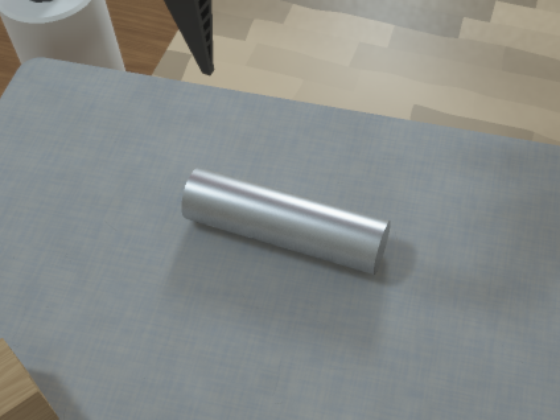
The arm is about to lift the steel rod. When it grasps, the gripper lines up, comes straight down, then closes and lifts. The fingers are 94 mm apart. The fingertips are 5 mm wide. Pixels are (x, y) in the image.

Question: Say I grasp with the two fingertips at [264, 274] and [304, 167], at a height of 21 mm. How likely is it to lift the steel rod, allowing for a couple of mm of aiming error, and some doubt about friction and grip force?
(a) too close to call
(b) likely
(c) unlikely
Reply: a
